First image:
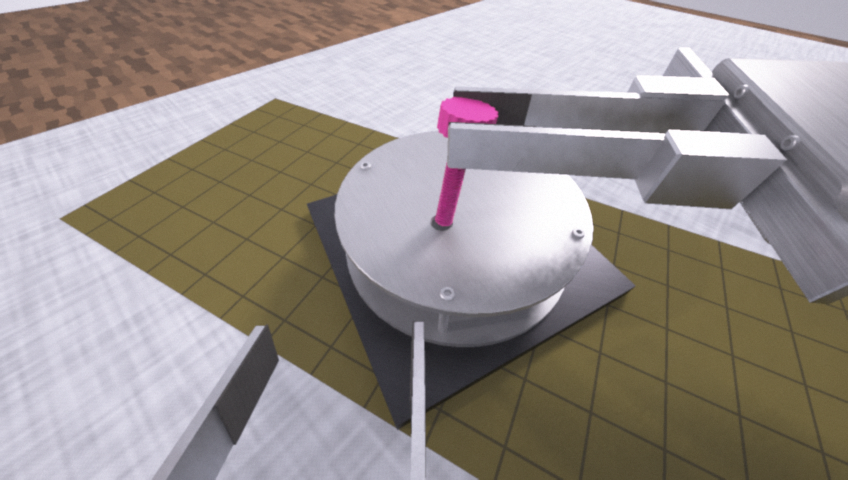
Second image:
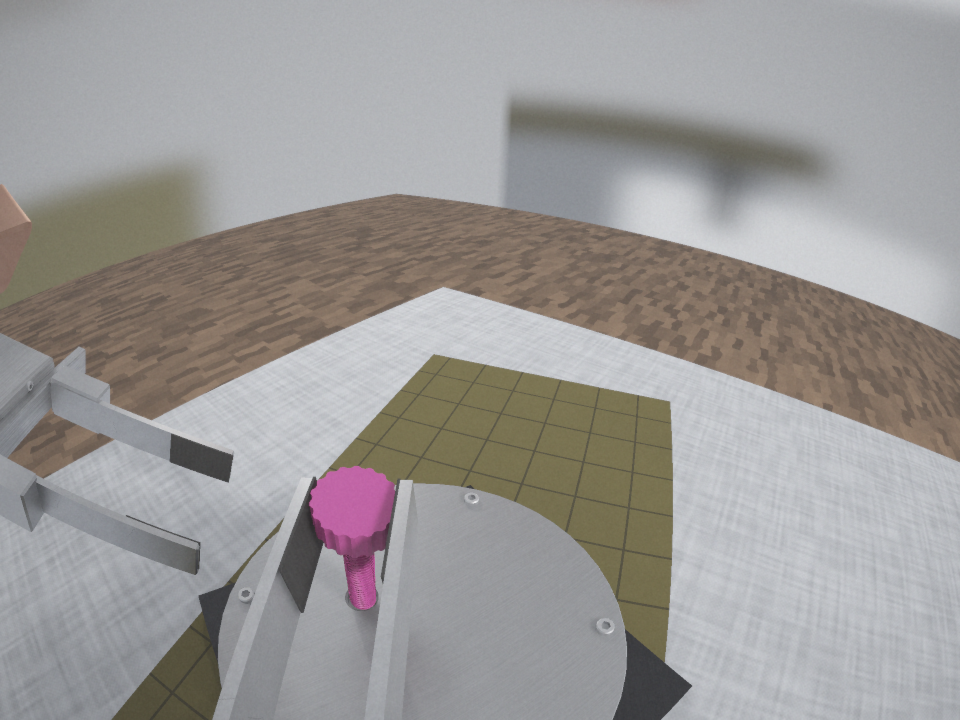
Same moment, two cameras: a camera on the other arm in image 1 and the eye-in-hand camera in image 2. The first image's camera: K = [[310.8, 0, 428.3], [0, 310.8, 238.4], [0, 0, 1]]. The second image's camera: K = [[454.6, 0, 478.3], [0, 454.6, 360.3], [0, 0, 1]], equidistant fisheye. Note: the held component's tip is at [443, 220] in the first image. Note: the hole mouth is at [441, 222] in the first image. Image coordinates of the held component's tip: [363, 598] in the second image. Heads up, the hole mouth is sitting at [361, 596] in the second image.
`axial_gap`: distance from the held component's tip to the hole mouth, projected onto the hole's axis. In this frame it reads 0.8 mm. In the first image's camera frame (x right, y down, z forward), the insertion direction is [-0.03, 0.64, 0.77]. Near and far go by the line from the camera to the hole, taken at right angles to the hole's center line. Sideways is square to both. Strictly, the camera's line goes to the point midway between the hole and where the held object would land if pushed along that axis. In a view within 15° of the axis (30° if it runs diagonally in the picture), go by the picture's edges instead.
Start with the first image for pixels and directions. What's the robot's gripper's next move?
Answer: Swing the held component's upper end 6° to the left and 7° toward the viewer, pivoting on its tip. Move the held component 0.0011 m to the left and 0.0007 m toward the viewer. Then push it straight in.
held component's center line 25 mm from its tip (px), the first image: [452, 182]
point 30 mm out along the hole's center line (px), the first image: [445, 179]
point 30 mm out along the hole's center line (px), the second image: [348, 548]
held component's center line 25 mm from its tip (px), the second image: [359, 566]
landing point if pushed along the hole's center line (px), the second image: [363, 599]
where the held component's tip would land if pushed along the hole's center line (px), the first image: [443, 221]
